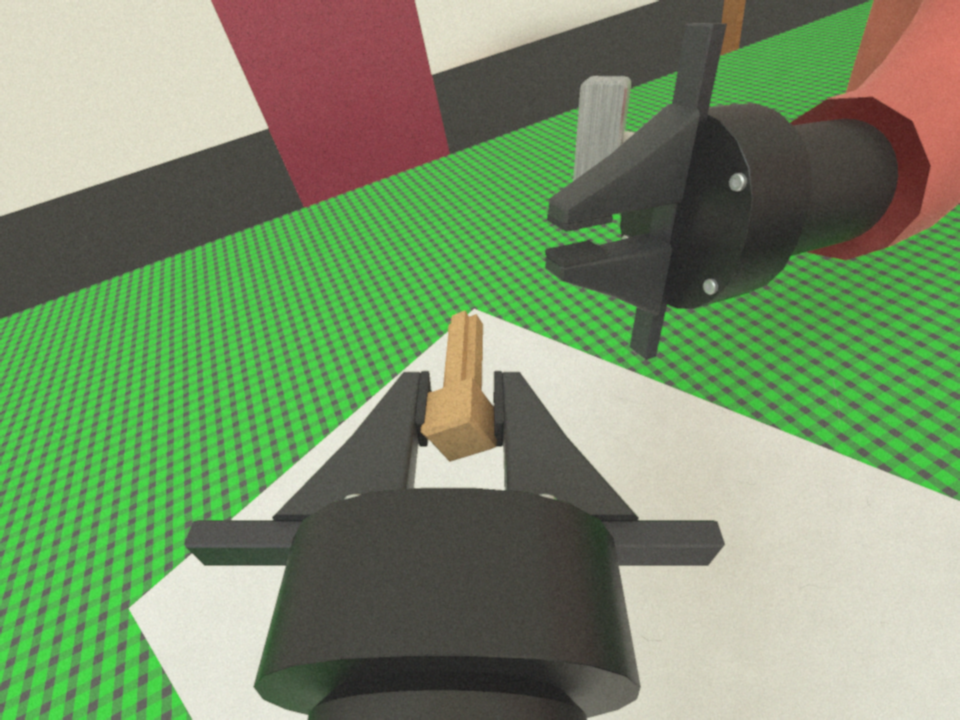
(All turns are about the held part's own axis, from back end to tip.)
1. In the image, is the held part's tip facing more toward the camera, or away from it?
away

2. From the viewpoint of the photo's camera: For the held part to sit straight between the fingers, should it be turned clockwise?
yes

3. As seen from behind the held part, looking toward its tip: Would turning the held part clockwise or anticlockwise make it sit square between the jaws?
clockwise
